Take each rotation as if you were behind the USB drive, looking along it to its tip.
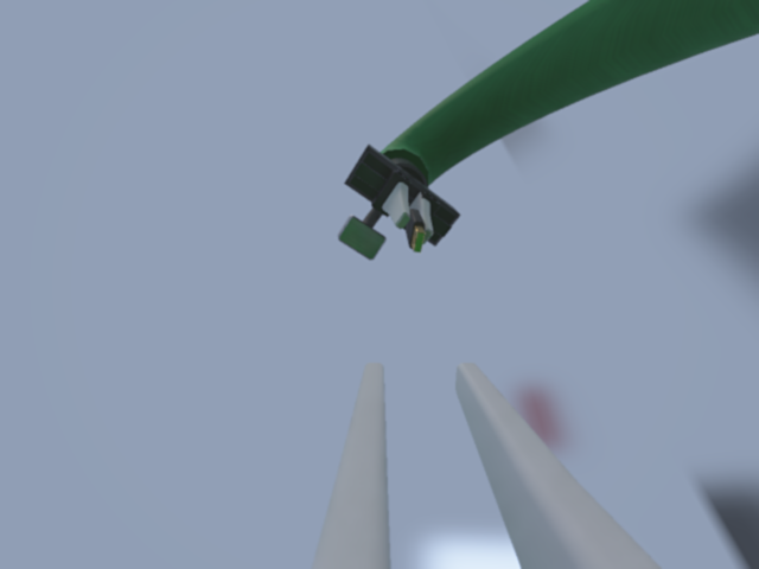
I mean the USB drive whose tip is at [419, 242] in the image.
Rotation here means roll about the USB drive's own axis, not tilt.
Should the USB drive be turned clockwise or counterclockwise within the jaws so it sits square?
Counterclockwise
